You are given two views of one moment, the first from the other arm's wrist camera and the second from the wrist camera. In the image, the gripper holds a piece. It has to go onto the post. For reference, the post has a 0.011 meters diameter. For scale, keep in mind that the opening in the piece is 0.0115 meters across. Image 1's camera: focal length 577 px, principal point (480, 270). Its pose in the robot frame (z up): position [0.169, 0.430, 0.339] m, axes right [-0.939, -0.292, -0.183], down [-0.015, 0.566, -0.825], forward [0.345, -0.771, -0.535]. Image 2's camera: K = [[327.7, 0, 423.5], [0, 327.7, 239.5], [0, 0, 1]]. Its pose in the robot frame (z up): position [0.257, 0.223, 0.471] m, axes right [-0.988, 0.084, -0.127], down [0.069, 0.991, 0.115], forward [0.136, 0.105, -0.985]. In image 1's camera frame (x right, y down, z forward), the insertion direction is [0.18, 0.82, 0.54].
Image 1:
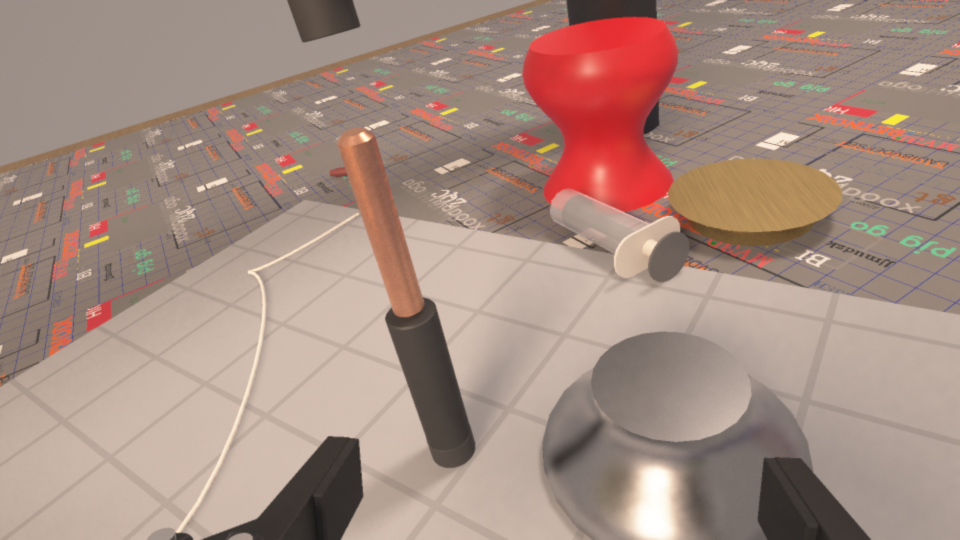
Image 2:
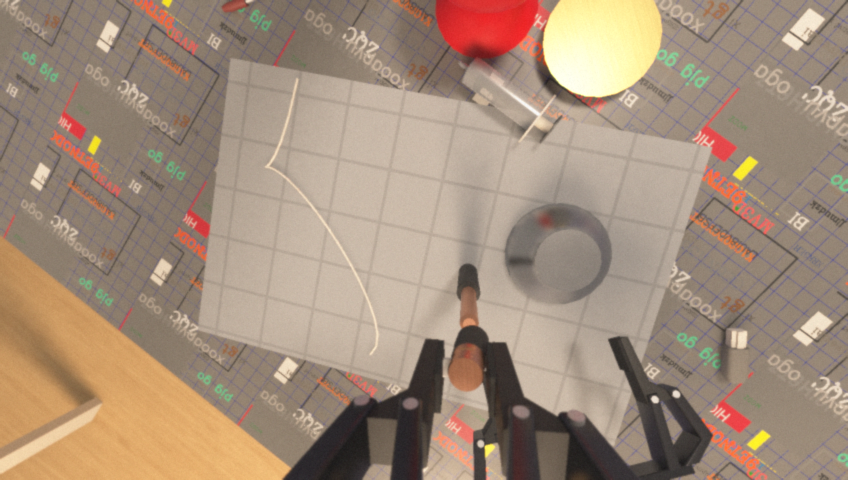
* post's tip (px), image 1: (353, 132)
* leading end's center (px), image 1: (331, 34)
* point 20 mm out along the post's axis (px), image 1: (331, 60)
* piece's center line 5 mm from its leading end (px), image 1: (324, 14)
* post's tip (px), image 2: (469, 324)
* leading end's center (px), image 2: (472, 340)
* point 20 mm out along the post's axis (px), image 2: (469, 338)
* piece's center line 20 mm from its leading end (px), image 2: (469, 356)
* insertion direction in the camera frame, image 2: [0.13, -0.11, 0.99]
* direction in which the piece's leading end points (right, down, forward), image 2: [0.22, -0.03, 0.97]
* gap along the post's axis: 26.0 mm
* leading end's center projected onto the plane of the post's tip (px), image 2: (471, 321)
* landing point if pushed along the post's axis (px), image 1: (360, 129)

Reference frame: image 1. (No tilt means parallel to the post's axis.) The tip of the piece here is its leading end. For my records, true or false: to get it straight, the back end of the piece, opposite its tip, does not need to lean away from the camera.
True

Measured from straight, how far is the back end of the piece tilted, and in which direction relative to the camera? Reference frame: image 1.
7°, away from the camera

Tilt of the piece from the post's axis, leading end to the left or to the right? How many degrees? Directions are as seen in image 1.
right, 2°

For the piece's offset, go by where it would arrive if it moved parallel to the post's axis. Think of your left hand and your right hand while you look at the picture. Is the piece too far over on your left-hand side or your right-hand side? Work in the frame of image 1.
It's too far over on the right-hand side.

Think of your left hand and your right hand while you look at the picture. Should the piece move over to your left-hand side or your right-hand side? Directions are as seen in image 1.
It should move over to the left-hand side.
